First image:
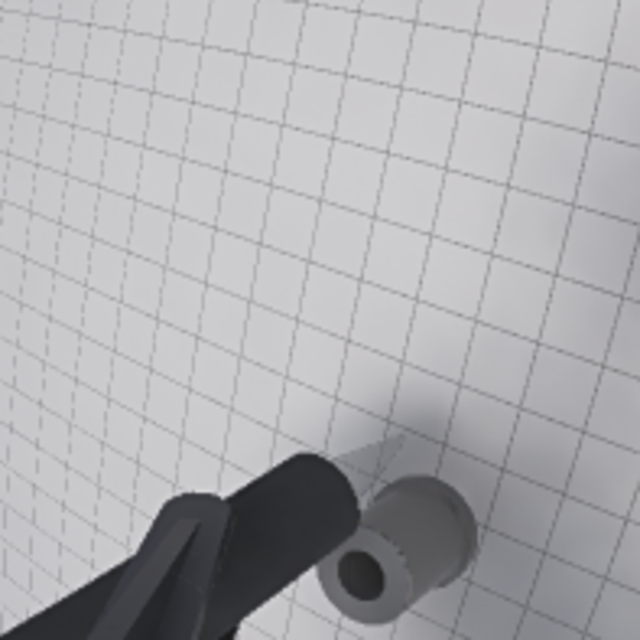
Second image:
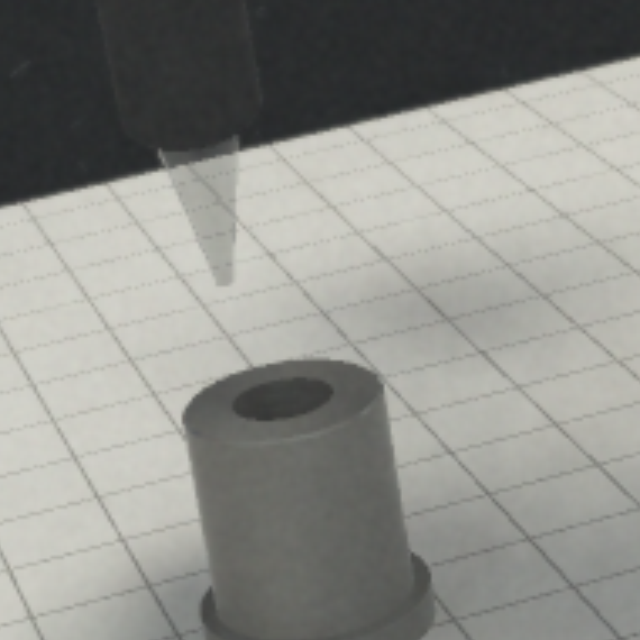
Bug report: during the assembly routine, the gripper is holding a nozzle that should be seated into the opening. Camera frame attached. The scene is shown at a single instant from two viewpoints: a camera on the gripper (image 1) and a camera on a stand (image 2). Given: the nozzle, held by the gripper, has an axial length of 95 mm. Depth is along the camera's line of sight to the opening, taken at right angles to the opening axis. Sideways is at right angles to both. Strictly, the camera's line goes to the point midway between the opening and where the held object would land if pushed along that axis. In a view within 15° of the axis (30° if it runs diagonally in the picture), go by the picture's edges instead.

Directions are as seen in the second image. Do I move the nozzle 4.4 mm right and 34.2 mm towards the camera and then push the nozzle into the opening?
No. Tilt the nozzle's rear end 12° away from the camera, pivoting on its tip. Then make that move, and guide it straight in.
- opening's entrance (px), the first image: (361, 575)
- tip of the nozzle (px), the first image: (401, 438)
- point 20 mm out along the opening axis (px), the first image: (307, 613)
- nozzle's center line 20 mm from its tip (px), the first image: (337, 484)
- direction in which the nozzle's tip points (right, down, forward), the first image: [0.60, -0.28, 0.75]
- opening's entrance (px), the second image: (282, 398)
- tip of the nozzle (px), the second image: (225, 282)
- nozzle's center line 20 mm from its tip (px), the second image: (198, 146)
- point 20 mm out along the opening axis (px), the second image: (255, 237)
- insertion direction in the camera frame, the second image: [0.15, 0.94, 0.32]
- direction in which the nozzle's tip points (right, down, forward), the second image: [0.14, 0.85, 0.51]
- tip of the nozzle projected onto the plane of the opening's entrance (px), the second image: (228, 302)
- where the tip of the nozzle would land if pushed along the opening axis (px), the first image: (408, 435)
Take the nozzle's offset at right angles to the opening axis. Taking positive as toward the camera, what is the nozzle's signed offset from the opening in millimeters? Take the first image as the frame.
+28.8 mm
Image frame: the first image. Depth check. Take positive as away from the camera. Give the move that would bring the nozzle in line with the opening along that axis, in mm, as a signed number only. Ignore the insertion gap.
+28.8
